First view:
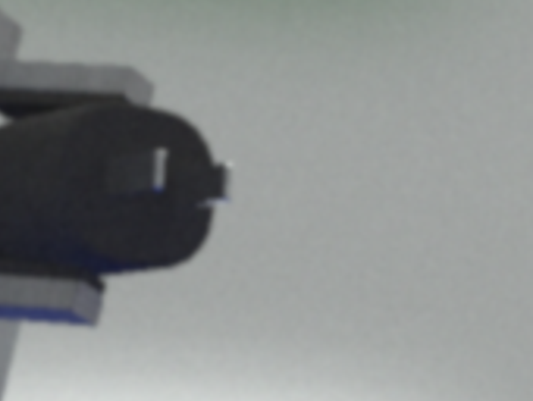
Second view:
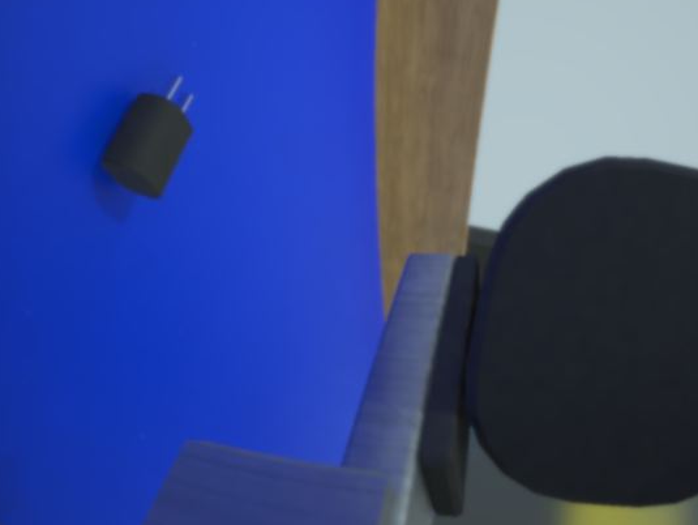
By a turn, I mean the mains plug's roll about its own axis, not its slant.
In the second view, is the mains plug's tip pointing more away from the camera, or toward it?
away

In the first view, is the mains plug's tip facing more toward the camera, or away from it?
toward

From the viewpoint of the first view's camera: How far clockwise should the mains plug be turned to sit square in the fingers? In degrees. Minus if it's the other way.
11.2
